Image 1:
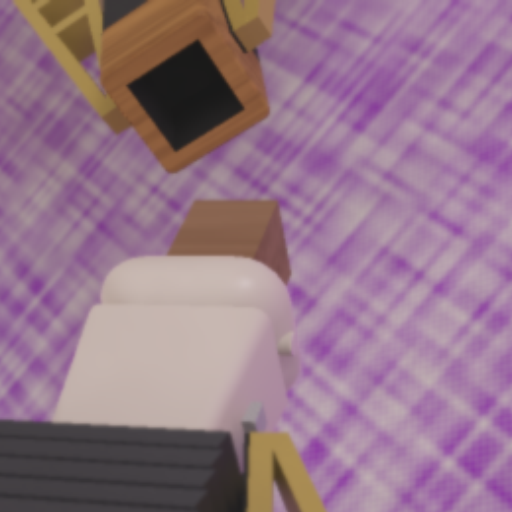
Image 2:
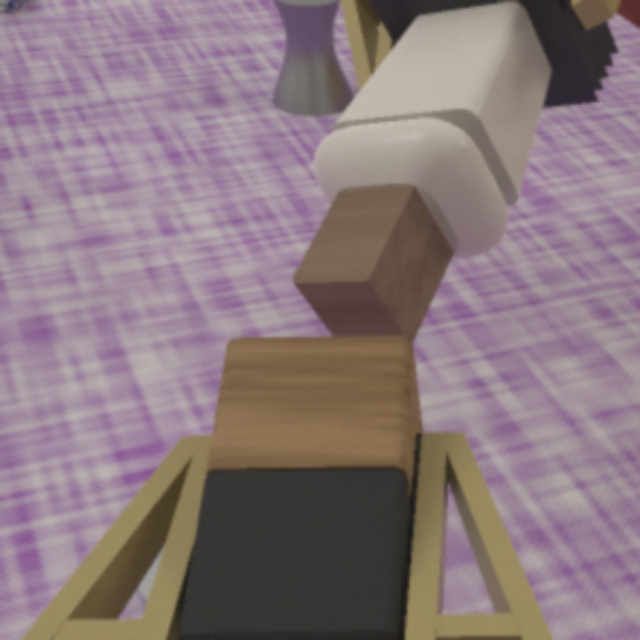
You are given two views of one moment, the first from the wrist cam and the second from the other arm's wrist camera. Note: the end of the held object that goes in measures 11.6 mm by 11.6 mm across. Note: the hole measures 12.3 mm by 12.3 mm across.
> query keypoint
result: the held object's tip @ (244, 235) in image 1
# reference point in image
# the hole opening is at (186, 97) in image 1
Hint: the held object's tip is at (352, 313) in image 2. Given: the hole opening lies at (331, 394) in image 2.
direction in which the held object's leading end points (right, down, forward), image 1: [0.22, -0.71, 0.66]
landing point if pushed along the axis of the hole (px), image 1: (233, 156)
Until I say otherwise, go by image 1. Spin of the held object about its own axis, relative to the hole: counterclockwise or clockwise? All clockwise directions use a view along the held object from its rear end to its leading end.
clockwise
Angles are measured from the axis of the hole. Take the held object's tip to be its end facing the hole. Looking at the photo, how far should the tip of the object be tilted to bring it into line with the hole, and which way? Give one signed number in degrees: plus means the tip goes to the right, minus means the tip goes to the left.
-19°
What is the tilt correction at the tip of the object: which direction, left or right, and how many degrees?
Left, 19°
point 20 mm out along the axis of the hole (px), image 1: (192, 162)
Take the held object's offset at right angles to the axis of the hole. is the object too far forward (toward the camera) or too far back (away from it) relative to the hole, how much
too far back, 9.9 mm
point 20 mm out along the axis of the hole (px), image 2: (344, 259)
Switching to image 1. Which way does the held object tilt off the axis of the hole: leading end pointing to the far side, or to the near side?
near side
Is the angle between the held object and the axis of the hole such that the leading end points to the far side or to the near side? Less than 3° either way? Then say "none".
near side
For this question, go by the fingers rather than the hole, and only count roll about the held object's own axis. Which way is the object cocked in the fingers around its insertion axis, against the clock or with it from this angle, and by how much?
Against the clock, 8°
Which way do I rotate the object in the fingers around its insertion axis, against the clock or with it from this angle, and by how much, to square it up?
With the clock, 8°
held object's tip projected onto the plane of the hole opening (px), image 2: (338, 461)
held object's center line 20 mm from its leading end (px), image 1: (203, 328)
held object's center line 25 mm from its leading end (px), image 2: (423, 169)
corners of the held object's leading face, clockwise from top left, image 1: (197, 200), (277, 199), (290, 269), (214, 268)
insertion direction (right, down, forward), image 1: [-0.11, -0.67, 0.73]
